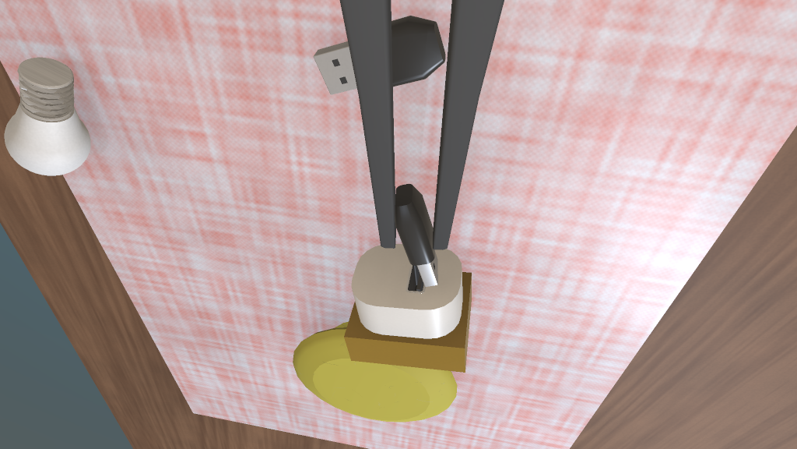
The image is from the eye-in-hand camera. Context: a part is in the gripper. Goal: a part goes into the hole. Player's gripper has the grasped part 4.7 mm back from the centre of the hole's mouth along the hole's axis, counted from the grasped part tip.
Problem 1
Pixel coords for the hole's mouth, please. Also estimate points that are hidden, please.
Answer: (417, 277)

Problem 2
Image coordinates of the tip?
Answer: (431, 273)

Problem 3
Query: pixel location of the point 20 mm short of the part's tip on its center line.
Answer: (416, 230)

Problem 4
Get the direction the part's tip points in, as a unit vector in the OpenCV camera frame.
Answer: [0.28, 0.73, 0.62]

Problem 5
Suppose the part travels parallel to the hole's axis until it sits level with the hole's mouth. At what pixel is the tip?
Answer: (432, 282)

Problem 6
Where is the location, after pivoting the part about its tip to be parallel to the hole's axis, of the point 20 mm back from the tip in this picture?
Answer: (427, 229)

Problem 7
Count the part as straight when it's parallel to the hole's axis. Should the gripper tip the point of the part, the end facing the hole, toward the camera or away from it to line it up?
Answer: Away from it

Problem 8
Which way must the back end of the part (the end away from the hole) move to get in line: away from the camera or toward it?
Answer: Toward it

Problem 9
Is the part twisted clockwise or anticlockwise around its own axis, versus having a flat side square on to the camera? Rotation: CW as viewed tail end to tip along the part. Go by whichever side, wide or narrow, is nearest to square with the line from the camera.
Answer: clockwise

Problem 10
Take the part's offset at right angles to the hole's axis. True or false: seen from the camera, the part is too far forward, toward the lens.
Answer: True

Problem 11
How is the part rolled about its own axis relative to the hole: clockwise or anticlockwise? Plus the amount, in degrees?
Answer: 8 deg anticlockwise

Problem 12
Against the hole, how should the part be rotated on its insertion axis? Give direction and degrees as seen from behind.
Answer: Clockwise 8°

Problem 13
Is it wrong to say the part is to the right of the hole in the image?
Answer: No

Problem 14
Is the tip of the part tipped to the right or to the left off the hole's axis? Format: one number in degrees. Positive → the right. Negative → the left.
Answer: +10

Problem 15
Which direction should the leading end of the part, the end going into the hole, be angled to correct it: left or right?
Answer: left
